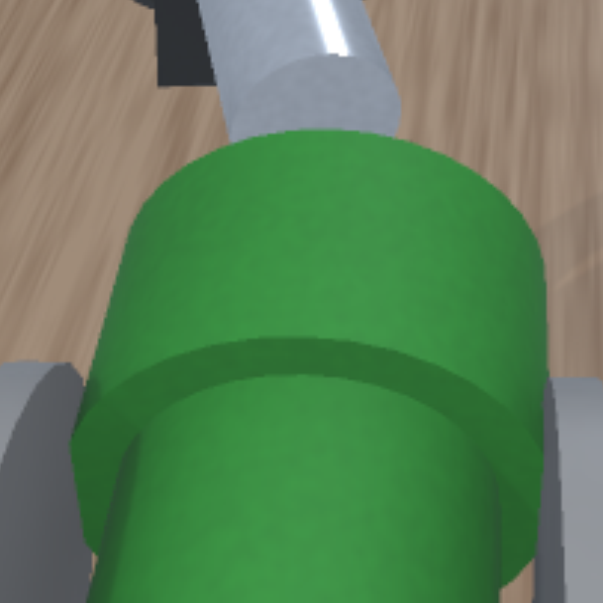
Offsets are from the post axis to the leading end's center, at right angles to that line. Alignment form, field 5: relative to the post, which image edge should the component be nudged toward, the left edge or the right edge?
Right edge

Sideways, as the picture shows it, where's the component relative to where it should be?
Too far left

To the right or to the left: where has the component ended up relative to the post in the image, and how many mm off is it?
To the left, 1 mm

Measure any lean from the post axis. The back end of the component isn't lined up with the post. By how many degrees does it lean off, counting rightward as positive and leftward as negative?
-18°

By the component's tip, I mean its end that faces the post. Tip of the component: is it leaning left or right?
Right.
